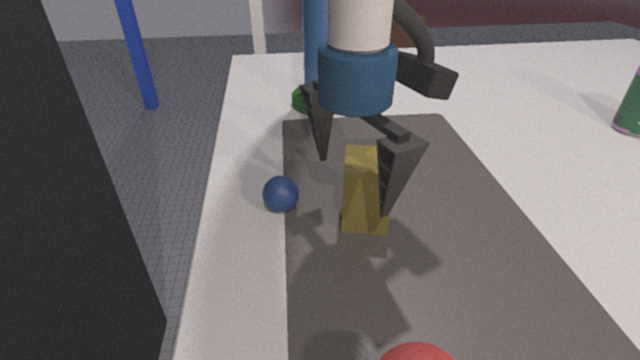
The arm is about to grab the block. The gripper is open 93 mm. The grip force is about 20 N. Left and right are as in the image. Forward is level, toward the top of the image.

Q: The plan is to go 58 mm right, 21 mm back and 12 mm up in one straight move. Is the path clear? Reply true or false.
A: false
